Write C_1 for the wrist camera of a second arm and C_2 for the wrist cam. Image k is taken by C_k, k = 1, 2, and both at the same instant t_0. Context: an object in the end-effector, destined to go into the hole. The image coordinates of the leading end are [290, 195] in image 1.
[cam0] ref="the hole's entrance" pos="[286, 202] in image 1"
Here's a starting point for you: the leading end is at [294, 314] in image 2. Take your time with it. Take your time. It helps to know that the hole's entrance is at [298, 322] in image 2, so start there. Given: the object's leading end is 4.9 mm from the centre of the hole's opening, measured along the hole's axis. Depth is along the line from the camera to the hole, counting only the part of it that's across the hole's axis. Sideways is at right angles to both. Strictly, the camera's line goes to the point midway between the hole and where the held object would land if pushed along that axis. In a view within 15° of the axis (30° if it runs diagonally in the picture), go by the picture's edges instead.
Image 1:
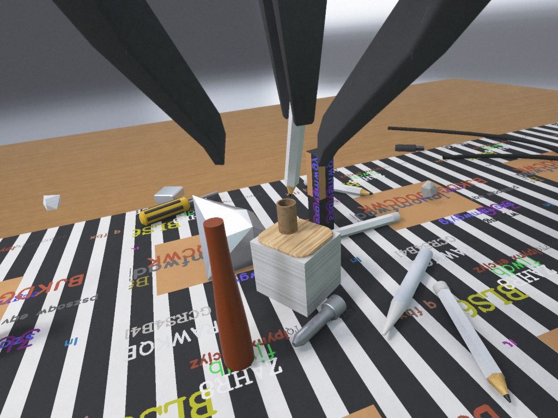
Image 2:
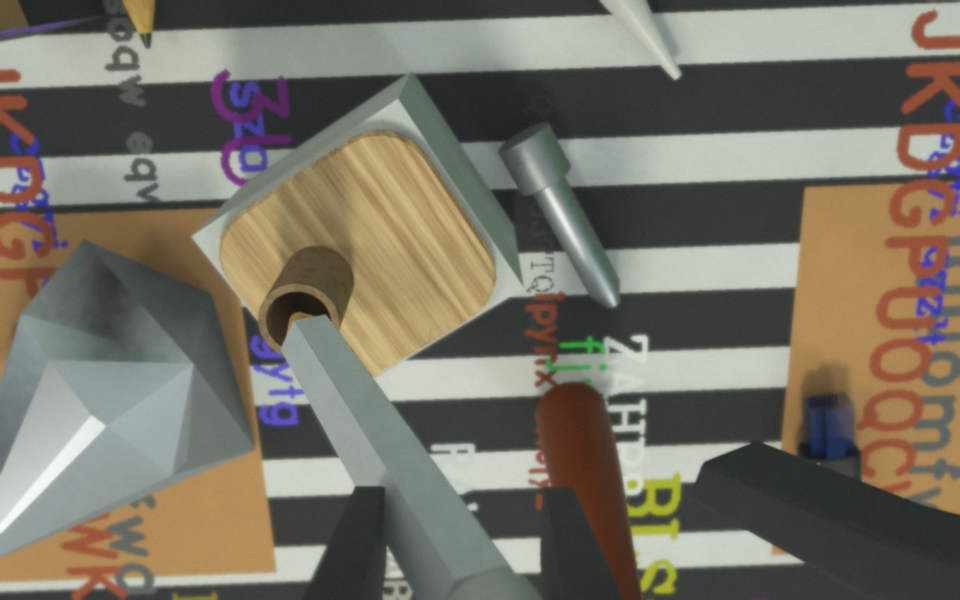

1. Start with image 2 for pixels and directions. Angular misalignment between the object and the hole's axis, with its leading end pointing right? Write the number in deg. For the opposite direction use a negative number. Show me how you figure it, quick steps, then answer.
Leading end at [294, 314]
50 mm back along its center line: [378, 447]
If it were straight, that would be at [220, 464]
The difference has a component of 136.4 px right
At about 8.17 px/mm, that's 136.4 / 8.17 = 16.7 mm
Its tail end leans asin(16.7 / 50) = 20° that way, so its leading end points left
Answer: -20

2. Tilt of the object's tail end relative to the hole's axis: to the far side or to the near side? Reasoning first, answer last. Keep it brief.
Leading end at [294, 314]
50 mm back along its center line: [378, 447]
If it were straight, that would be at [220, 464]
The difference has a component of 62.3 px to the near side
At about 7.15 px/mm, that's 62.3 / 7.15 = 8.7 mm
Its tail end leans asin(8.7 / 50) = 10° that way, so its leading end points to the far side
Answer: near side

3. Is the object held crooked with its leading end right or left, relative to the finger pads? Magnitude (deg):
22° left

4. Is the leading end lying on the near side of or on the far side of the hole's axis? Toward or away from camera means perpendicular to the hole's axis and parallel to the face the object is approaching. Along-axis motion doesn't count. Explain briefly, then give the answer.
Image 2: leading end at [294, 314], hole at [298, 322]
Image 1: leading end at [290, 195], hole at [286, 202]
Let g be the gap along the axis, d the offset away from image 2's camera, and s the offset to the right in image 2
s ≈ -1.3 mm
In image 2 it looks -0.9 mm out along the axis: 0.41 g + 0.91 d + 0.01 s = -0.9
In image 1 it looks 4.7 mm out along the axis: 0.9 g + 0.08 d - 0.43 s = 4.7
Solving: g = 4.9 mm, d = -3.2 mm
Answer: near side
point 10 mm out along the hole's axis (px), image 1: [285, 190]
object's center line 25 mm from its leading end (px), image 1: [292, 170]
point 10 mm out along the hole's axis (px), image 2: [288, 344]
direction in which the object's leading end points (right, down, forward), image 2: [-0.39, -0.32, 0.86]
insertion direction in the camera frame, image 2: [-0.01, -0.35, 0.94]
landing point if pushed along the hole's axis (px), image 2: [298, 304]
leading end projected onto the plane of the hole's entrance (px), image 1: [290, 201]

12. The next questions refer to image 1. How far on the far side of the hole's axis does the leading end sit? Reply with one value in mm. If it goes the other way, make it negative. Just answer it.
+0.7

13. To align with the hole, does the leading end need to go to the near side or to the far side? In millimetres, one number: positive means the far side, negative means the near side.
-0.7

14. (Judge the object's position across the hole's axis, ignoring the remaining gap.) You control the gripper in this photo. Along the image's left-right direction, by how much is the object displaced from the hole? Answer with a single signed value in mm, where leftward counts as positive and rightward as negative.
-3.4 mm

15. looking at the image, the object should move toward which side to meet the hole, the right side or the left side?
the left side
